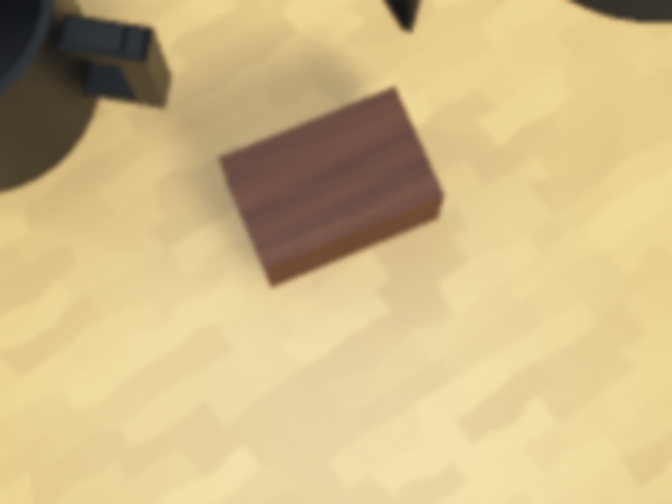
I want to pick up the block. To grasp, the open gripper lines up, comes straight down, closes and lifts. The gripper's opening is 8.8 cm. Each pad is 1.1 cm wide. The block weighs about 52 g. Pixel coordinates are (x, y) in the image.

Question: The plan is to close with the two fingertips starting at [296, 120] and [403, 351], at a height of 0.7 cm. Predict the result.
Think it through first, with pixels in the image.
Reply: Way in: clear.
The fingers overlap it by 2.8 cm from their tips.
Width at the pads: 3.9 cm
Once gripped, the pads press on it head-on.
Weight: about 52 g
Center of mass: [331, 189], 0.0 cm horizontally from the middle of where it's gripped
The pads can hold that.
Answer: It's held firmly, and lifts cleanly.
